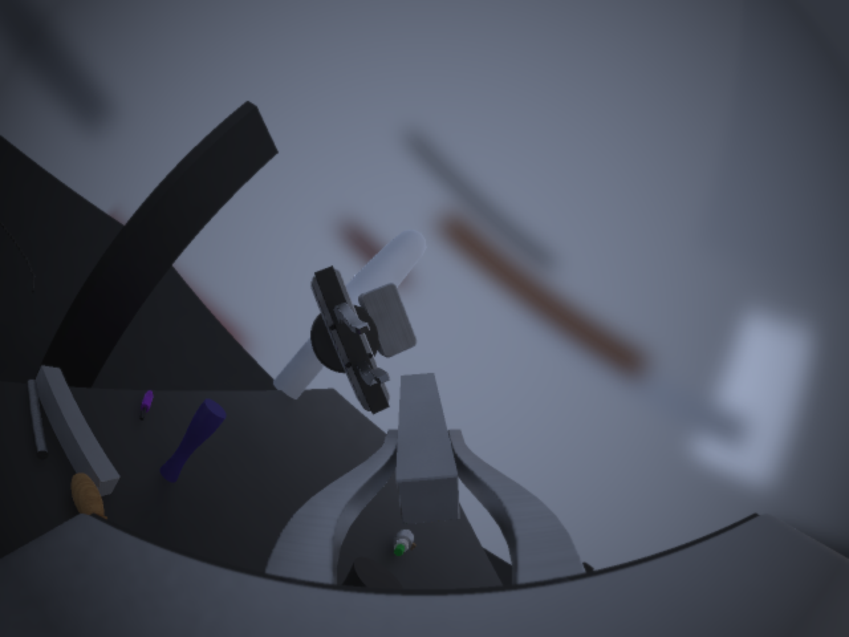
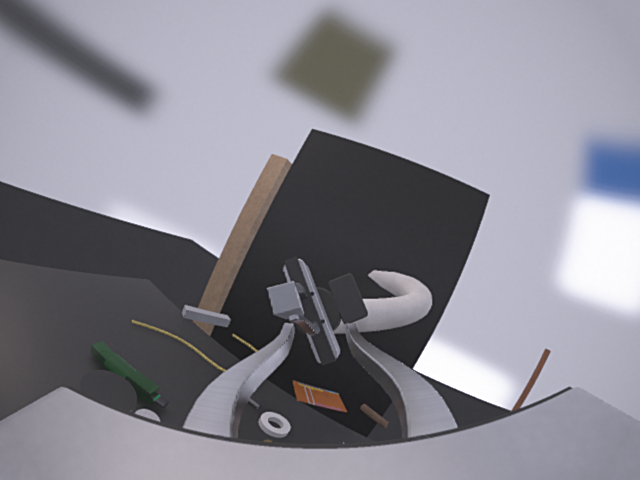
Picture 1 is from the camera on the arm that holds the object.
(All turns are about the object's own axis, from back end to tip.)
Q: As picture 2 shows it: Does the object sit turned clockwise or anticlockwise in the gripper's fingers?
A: clockwise

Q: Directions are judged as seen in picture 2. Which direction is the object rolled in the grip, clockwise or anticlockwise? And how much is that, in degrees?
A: clockwise, 4.5 degrees

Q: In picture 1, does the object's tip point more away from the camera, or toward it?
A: away
